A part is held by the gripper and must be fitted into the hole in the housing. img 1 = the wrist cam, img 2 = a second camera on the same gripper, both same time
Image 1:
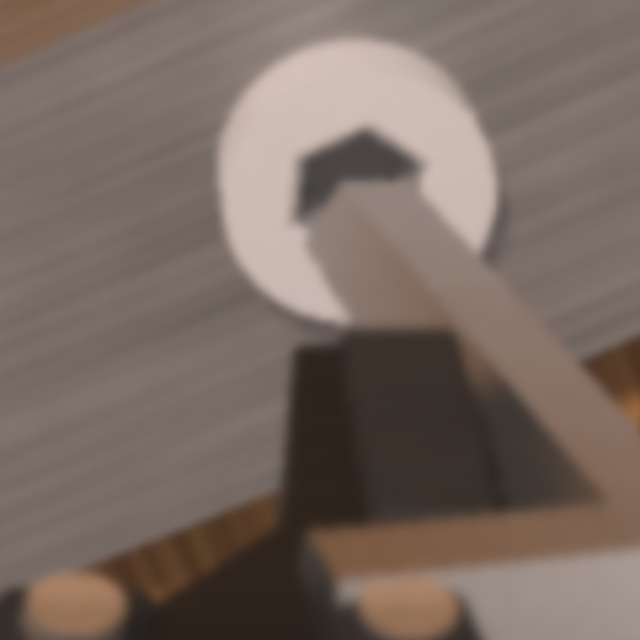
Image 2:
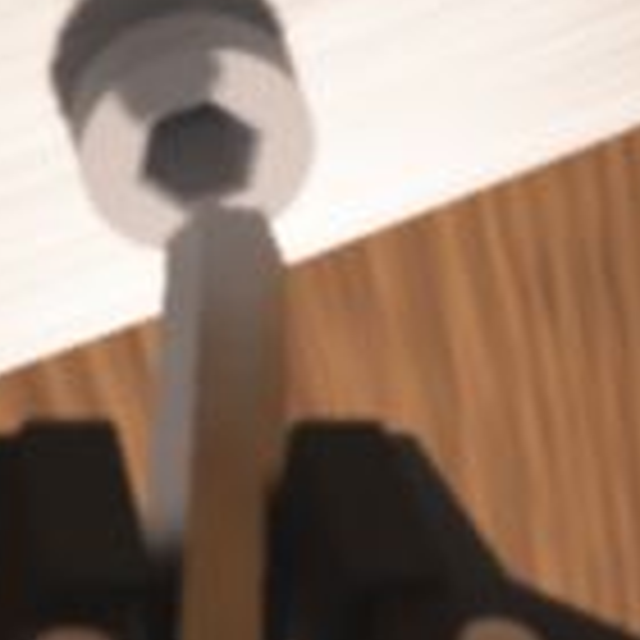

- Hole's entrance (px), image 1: (360,198)
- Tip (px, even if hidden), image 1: (368,235)
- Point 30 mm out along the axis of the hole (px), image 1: (412,388)
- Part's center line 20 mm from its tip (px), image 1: (463,350)
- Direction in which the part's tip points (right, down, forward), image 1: [-0.24, -0.24, 0.94]
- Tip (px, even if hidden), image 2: (225,244)
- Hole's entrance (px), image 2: (198,155)
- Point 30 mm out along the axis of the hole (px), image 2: (266,377)
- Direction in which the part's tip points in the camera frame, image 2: [0.14, -0.53, 0.84]
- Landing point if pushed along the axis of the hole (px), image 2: (203,173)
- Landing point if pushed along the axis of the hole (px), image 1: (353,177)
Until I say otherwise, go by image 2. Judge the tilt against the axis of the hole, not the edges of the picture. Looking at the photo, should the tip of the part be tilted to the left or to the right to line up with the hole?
To the left.
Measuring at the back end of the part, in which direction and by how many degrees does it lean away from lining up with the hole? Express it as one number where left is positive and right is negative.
+11°
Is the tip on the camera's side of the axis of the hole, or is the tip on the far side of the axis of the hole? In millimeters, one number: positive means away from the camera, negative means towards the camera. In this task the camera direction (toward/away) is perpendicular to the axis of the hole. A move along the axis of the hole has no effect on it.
1.8
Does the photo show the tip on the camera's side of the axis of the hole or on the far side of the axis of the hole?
Far side
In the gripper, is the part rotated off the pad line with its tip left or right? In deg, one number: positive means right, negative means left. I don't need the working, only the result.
10
